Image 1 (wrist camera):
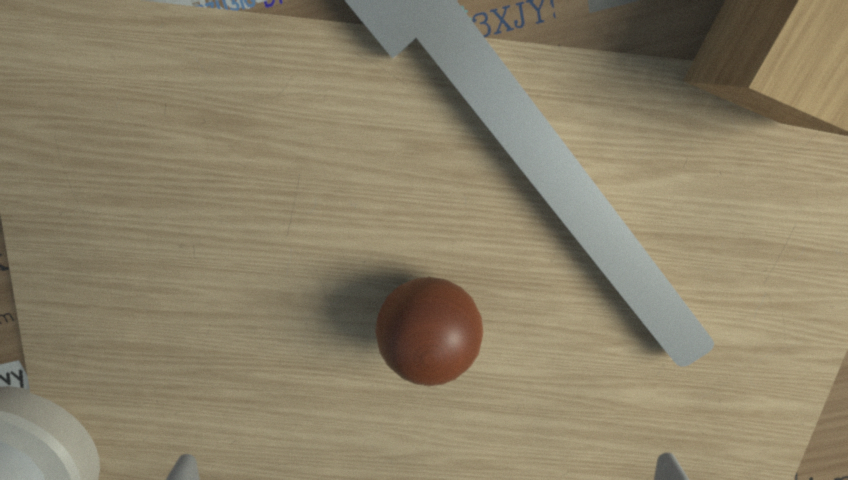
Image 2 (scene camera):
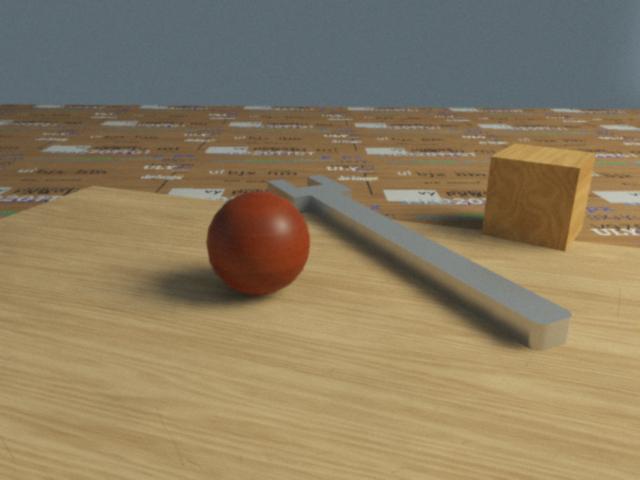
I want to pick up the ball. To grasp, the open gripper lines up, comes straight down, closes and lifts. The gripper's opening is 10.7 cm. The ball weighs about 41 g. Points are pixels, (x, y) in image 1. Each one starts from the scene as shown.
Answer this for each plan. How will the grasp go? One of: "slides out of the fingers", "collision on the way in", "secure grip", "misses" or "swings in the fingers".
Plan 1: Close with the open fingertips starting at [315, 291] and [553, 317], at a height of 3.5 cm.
slides out of the fingers
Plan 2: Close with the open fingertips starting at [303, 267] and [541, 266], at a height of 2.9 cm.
misses
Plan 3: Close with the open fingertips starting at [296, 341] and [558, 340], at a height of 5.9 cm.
misses
